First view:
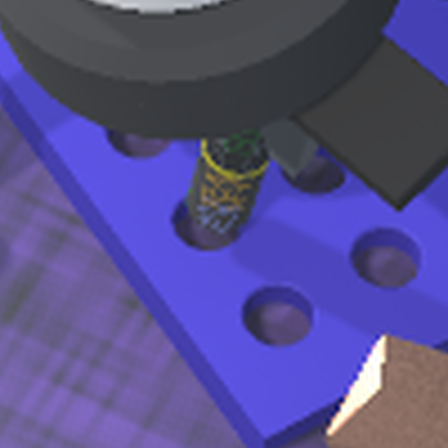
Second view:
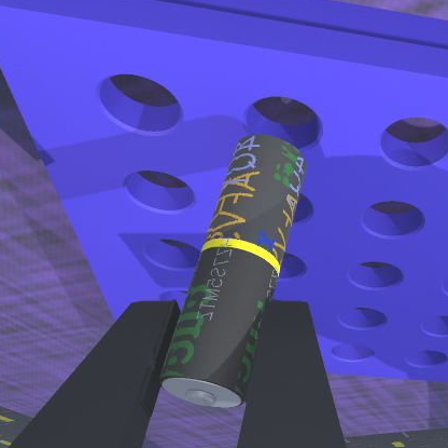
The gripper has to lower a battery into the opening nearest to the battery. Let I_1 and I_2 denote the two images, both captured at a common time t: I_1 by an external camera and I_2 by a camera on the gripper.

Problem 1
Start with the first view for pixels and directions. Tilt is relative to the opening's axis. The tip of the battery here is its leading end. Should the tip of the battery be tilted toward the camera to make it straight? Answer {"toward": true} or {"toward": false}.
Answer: {"toward": true}
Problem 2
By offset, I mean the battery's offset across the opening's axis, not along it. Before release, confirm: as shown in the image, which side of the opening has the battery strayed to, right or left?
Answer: Right
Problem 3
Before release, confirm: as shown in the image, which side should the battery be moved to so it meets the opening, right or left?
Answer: Left
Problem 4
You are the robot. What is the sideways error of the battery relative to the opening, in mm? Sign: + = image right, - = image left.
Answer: +2.1 mm
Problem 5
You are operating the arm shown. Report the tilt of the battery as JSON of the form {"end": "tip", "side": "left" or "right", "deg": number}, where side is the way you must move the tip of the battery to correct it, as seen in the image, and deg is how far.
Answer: {"end": "tip", "side": "right", "deg": 6.1}
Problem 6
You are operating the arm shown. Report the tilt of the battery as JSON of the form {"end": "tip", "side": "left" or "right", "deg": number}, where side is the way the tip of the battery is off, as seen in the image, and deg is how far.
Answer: {"end": "tip", "side": "left", "deg": 6.1}
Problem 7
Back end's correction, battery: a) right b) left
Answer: b
